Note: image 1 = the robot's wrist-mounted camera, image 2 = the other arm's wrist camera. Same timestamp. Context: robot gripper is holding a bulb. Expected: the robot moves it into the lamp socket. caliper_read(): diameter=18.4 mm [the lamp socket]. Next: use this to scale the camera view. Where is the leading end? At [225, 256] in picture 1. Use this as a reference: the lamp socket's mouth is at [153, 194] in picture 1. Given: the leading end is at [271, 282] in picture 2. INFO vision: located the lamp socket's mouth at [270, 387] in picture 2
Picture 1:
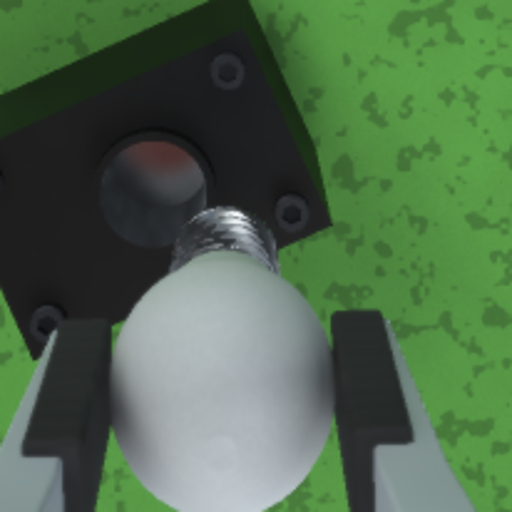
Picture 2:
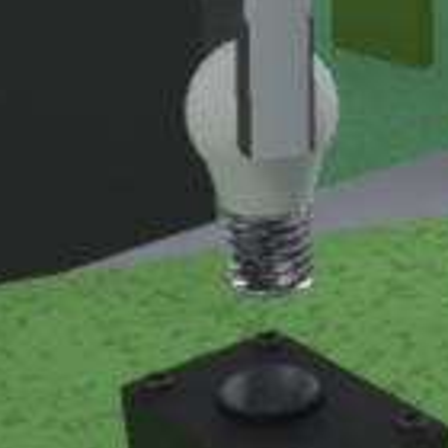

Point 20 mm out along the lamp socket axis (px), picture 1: [143, 244]
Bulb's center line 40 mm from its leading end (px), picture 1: [221, 405]
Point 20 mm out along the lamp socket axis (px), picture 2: [263, 292]
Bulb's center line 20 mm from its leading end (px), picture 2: [265, 185]
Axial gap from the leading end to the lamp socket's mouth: 0.016 m
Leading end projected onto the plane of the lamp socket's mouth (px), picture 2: [276, 356]
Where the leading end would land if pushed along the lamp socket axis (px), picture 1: [226, 214]

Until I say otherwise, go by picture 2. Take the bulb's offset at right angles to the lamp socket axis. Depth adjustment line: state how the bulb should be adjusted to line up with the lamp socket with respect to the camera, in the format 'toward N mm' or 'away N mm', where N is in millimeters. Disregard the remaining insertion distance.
toward 13 mm

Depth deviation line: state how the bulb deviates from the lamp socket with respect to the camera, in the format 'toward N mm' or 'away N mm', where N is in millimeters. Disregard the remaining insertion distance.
away 13 mm

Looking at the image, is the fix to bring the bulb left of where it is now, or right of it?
The fix is to bring it left.

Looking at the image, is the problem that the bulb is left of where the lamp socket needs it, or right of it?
It's right of it.
